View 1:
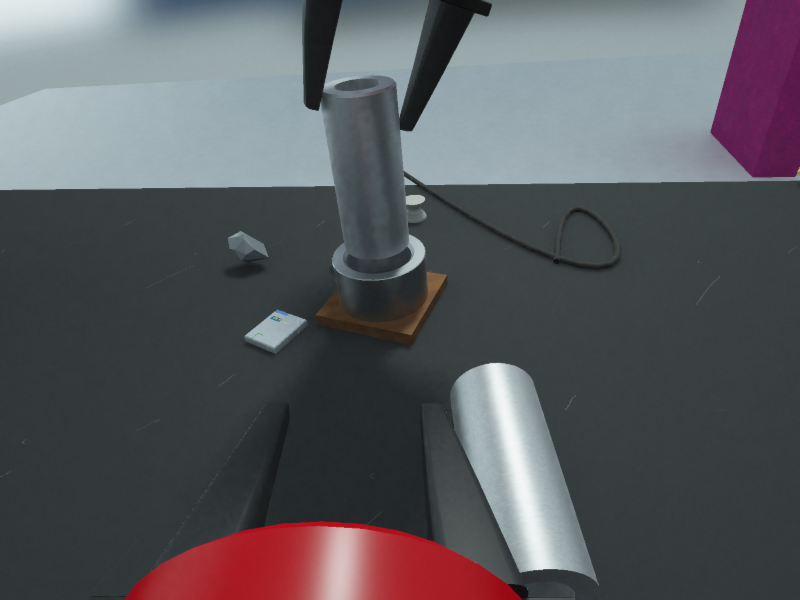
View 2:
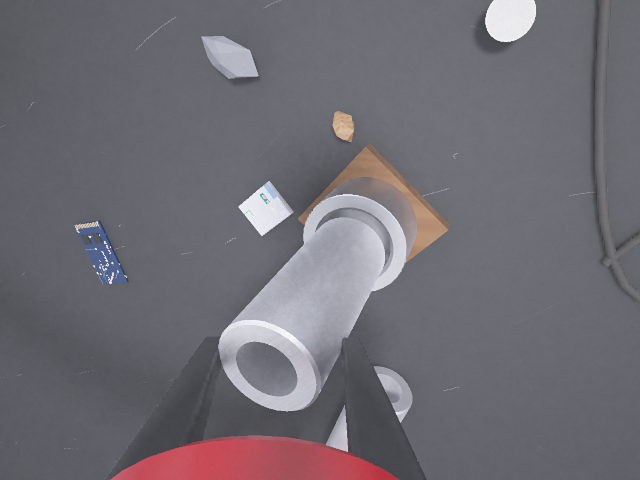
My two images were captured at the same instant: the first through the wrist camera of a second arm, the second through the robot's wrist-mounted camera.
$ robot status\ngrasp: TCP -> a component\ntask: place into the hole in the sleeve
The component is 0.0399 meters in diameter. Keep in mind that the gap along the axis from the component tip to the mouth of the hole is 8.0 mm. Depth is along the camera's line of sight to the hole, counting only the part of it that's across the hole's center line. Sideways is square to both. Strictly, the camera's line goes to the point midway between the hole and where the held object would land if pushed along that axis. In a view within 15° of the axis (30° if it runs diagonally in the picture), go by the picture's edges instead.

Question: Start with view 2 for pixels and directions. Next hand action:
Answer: It's lined up and straight, so guide it straight in.
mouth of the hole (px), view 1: (378, 253)
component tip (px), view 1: (377, 242)
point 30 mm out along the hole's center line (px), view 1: (373, 210)
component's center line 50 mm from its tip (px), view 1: (367, 164)
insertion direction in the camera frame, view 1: [0.09, 0.81, 0.58]
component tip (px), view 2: (348, 252)
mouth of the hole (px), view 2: (352, 246)
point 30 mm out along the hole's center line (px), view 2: (334, 272)
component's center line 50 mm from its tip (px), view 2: (312, 303)
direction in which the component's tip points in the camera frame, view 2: [0.37, -0.43, 0.82]
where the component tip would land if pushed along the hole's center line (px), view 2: (352, 246)
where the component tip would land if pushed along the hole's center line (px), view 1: (378, 253)
